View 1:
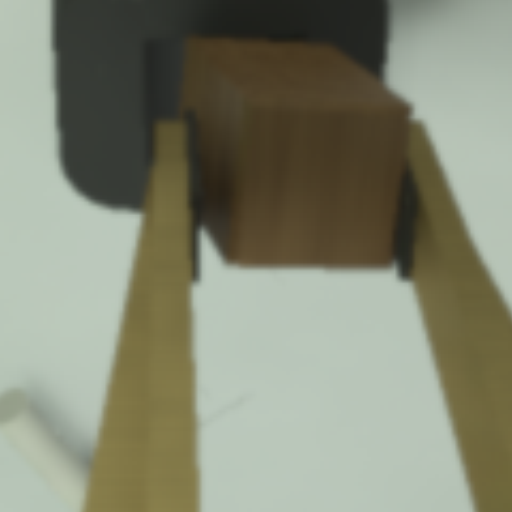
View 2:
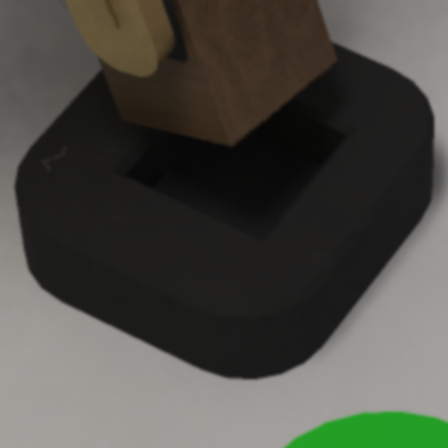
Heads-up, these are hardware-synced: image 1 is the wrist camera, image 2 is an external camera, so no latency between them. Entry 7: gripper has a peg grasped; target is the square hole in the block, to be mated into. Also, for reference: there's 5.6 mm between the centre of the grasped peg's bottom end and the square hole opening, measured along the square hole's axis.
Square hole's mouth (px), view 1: [223, 102]
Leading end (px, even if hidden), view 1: [250, 111]
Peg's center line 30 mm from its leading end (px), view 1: [306, 171]
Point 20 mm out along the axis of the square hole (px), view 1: [238, 194]
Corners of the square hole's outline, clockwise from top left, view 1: [150, 45], [299, 38], [292, 155], [151, 162]
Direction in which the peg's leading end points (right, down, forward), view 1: [-0.14, -0.15, 0.98]
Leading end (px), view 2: [231, 95]
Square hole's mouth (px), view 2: [236, 149]
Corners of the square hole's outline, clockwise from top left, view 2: [212, 68], [347, 129], [261, 234], [123, 169]
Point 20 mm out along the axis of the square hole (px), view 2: [230, 36]
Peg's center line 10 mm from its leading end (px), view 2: [206, 26]
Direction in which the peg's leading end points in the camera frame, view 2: [0.26, 0.78, 0.58]
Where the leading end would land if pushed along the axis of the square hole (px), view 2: [233, 126]
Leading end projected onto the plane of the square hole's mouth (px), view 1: [246, 87]
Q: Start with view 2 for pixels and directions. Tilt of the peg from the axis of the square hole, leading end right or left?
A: Right
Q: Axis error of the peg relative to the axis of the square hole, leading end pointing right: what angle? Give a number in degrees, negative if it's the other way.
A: +15
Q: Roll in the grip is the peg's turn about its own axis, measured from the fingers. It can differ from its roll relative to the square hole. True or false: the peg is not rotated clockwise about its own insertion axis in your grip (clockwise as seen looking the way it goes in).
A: False
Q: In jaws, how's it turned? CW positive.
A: +5°
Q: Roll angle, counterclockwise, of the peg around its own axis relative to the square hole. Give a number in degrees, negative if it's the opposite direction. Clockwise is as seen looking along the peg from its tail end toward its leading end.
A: -8
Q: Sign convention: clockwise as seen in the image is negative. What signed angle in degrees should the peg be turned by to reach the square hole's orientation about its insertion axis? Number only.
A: 8
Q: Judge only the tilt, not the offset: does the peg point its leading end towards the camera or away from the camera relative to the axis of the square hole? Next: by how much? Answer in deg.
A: Towards, 19°
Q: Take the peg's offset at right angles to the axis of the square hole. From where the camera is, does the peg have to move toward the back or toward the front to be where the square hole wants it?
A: front
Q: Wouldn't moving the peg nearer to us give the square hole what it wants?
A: Yes
